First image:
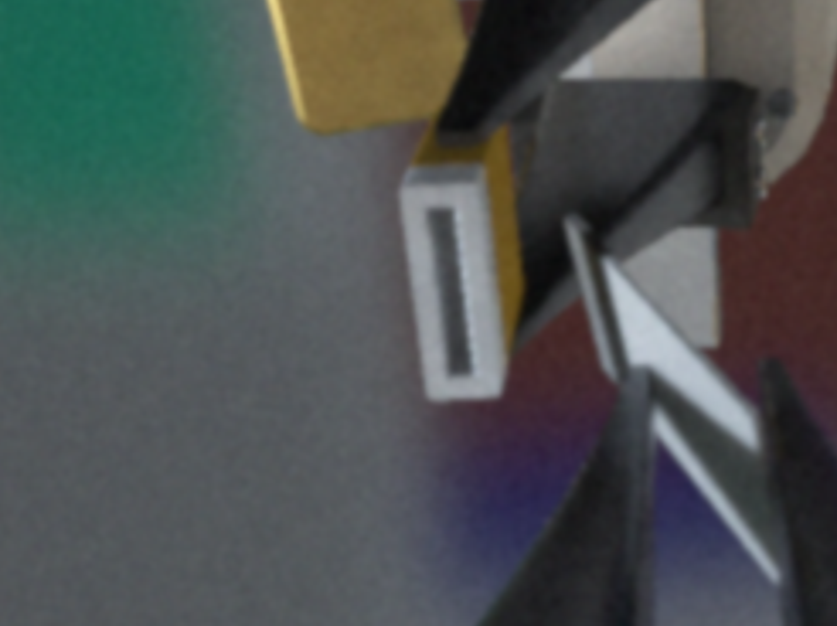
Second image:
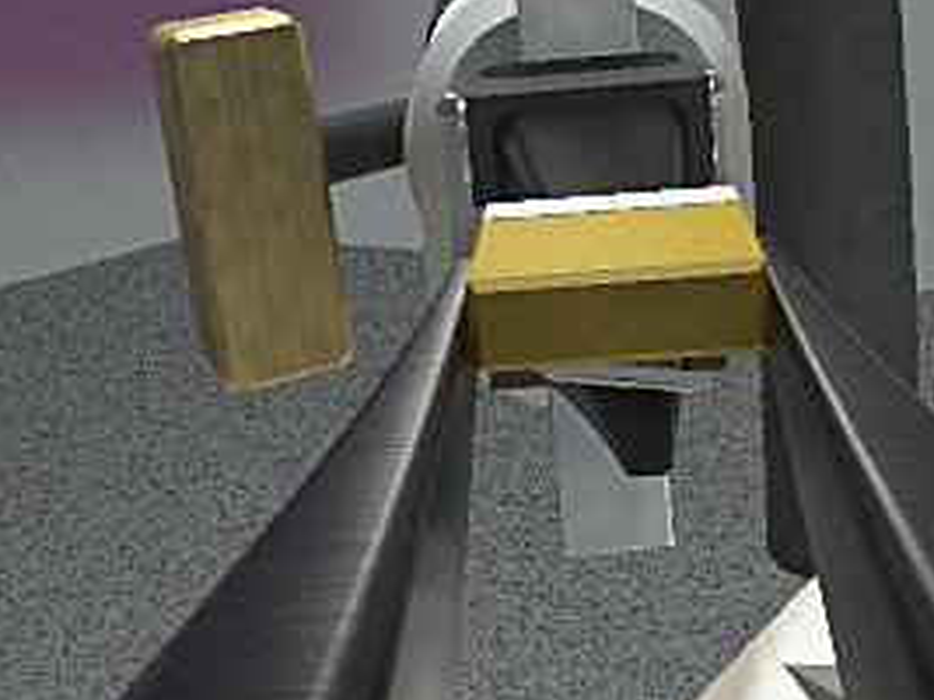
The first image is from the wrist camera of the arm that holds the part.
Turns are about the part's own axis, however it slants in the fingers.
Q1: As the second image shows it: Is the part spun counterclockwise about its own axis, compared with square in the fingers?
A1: no
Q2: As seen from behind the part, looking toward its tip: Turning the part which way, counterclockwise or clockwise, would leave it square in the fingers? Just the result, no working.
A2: clockwise
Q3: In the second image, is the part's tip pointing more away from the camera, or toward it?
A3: toward
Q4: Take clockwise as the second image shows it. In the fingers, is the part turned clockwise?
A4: yes
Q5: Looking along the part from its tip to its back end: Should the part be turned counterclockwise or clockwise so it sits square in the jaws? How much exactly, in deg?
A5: counterclockwise, 9°
